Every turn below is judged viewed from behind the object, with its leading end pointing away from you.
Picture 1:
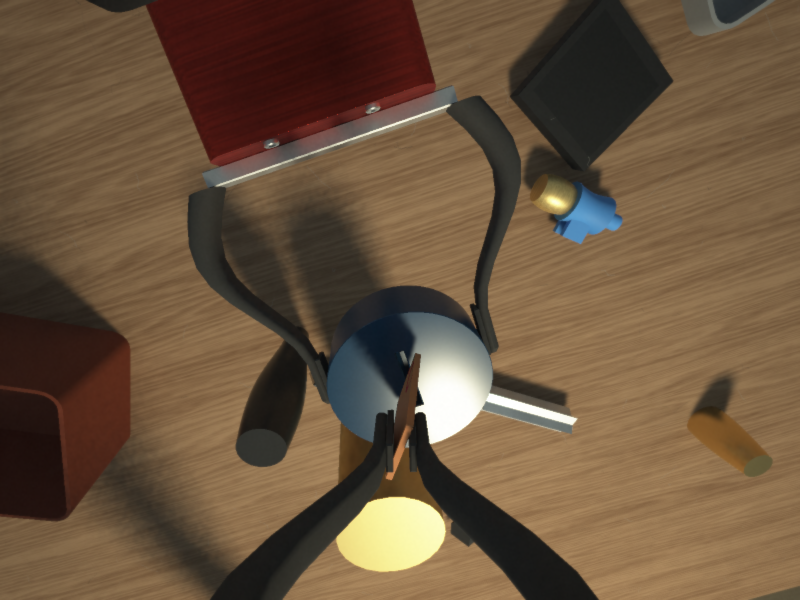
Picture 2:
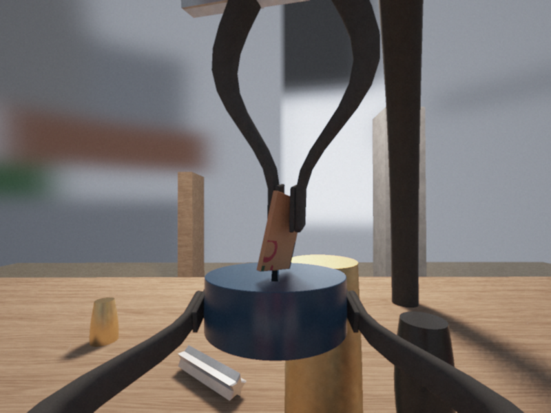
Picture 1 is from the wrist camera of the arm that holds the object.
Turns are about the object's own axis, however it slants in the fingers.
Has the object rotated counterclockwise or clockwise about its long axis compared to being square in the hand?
clockwise

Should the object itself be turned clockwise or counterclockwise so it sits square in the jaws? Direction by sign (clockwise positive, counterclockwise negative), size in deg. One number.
-15
